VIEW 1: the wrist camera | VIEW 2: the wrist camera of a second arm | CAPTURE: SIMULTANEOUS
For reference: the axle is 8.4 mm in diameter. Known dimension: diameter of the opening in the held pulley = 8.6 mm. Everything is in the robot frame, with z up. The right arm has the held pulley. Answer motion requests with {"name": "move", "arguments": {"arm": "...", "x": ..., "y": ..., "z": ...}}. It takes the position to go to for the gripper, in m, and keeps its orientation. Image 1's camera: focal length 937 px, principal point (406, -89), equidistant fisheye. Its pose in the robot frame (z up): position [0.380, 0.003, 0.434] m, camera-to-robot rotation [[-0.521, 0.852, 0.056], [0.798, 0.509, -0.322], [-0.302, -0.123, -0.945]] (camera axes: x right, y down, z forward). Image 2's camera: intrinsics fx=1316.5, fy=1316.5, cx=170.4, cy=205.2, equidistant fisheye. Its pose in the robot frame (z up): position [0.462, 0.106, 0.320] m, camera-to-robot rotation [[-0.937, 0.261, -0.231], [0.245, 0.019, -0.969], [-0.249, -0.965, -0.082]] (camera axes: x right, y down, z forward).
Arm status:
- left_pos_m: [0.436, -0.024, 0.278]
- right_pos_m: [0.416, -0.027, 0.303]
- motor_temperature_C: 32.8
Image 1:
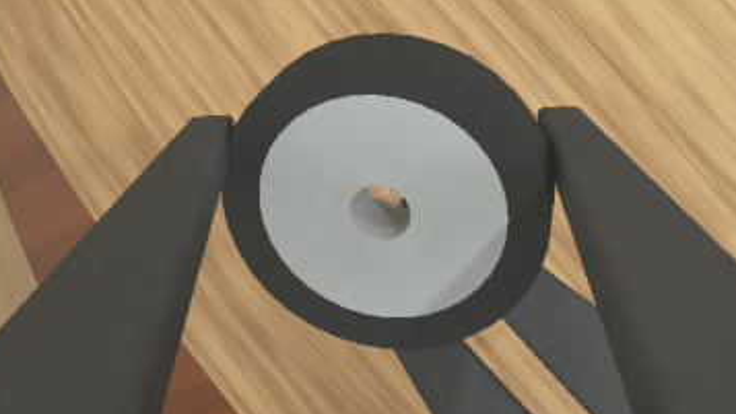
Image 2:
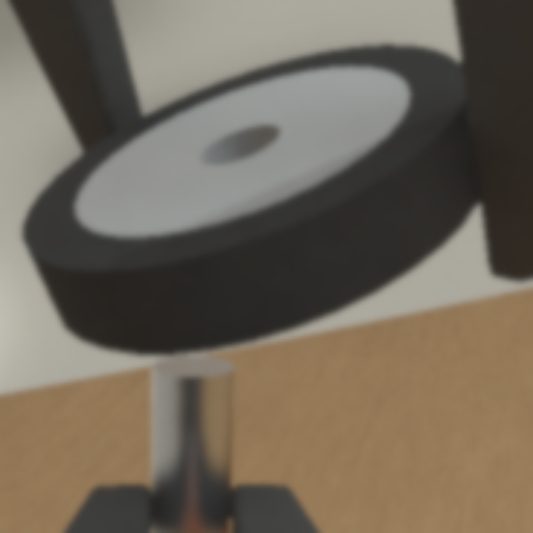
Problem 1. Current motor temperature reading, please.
32.8 C
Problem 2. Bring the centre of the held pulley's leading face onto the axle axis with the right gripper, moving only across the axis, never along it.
{"name": "move", "arguments": {"arm": "right", "x": 0.424, "y": -0.026, "z": 0.305}}
